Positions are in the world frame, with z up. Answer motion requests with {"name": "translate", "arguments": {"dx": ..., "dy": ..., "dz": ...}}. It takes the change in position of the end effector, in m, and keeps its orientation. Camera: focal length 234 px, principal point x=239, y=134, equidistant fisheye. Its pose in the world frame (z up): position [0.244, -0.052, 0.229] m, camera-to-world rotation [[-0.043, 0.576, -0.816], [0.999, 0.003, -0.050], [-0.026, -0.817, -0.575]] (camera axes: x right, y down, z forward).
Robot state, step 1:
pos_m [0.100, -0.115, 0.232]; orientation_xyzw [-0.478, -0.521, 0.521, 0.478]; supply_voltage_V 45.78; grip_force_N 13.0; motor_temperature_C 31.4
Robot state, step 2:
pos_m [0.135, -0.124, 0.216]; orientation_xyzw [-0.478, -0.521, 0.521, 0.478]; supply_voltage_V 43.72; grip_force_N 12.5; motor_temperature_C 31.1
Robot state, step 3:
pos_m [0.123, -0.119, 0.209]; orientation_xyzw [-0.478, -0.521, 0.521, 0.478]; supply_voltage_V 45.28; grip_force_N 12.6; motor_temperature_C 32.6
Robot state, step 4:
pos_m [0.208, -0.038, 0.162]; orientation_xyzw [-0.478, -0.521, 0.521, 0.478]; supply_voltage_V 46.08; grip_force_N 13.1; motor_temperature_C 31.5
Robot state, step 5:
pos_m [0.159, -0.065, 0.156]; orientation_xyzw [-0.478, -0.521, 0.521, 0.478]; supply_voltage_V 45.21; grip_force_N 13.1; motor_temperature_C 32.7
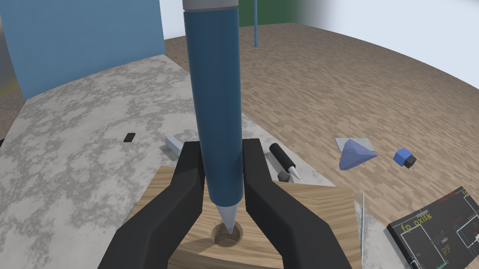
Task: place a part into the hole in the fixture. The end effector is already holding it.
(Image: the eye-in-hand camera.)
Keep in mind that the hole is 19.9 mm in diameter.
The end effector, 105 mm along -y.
{"name": "translate", "arguments": {"dx": 0.000, "dy": -0.105, "dz": 0.000}}
